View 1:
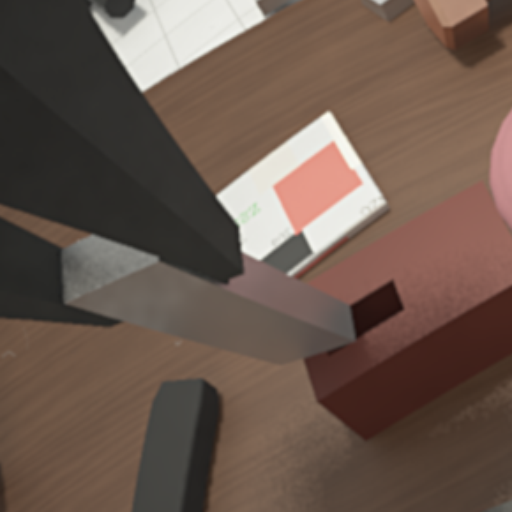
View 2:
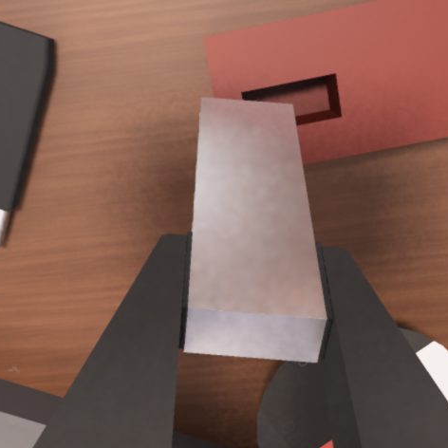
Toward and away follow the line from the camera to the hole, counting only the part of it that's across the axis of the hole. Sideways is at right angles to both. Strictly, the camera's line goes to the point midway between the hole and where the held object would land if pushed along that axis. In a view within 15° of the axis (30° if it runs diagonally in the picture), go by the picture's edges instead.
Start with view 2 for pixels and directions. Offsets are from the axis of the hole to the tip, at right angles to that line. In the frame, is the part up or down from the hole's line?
It's down from the line in the frame.
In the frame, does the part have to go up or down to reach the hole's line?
It has to go up in the frame.
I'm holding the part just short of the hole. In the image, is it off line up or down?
down
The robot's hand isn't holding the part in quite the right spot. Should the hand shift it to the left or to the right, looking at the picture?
It should shift it to the right.
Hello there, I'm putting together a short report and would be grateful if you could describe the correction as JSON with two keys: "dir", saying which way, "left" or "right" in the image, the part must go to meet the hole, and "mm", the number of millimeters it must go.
{"dir": "right", "mm": 10.0}
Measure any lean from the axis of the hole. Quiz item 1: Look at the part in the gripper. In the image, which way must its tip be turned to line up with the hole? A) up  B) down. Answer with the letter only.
B
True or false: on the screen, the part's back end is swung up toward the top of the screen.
False
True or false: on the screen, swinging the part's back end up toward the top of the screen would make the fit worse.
False
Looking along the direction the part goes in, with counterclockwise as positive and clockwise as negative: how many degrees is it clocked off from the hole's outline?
-16°
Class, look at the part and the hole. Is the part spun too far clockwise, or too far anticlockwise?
clockwise
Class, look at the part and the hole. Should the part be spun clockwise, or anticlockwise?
anticlockwise
